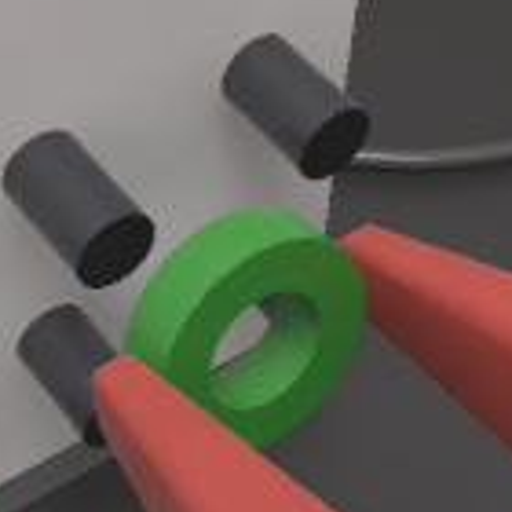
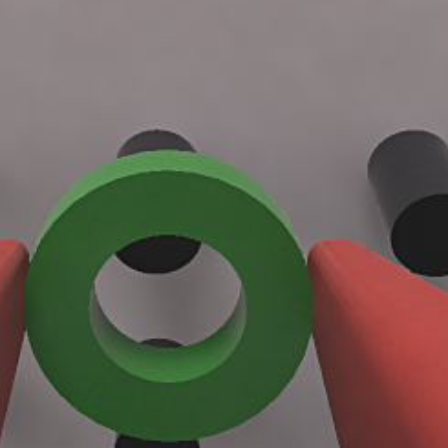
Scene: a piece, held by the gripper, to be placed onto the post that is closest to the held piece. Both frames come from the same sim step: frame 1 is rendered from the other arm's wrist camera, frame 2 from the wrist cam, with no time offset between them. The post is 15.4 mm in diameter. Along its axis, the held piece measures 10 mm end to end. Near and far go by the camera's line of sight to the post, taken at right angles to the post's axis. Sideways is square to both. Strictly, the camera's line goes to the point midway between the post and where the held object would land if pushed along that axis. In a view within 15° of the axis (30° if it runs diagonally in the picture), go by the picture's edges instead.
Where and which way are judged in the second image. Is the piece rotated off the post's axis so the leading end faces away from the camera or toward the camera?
Away

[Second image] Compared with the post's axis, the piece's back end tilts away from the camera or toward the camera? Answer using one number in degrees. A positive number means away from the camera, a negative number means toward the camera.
-12

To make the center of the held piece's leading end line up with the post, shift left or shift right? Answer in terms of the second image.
Left

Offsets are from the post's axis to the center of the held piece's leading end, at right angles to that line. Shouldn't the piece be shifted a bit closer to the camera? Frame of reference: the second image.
No
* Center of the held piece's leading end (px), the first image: (224, 316)
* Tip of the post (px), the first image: (116, 251)
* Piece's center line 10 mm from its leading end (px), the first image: (265, 349)
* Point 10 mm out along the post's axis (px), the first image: (151, 290)
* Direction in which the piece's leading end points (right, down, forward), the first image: [-0.59, -0.48, 0.65]
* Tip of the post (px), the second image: (155, 234)
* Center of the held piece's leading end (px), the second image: (167, 279)
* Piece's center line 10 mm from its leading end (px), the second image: (167, 308)
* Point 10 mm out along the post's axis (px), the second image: (154, 267)
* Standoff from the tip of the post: 26.2 mm
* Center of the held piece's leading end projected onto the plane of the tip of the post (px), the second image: (168, 188)
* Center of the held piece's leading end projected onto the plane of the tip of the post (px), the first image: (127, 210)

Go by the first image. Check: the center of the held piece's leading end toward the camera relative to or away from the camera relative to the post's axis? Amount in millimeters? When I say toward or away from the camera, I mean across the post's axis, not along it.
Toward, 6.6 mm

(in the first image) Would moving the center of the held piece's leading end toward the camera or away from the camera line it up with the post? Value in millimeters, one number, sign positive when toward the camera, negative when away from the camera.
-6.6
